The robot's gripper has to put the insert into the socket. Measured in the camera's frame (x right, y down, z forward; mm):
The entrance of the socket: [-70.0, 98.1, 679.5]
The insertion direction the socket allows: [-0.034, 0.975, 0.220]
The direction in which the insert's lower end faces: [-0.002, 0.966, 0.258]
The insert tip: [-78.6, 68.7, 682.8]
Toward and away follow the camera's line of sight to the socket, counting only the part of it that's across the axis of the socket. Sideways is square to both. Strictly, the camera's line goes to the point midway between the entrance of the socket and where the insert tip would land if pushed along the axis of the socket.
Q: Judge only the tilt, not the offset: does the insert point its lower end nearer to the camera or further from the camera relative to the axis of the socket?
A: Further
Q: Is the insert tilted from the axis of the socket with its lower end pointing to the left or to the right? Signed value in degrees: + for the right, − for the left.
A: 2
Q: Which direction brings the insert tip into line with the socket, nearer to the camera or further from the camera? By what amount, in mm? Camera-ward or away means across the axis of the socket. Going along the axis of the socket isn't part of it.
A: 11 mm nearer
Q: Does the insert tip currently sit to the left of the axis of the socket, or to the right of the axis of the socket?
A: Left
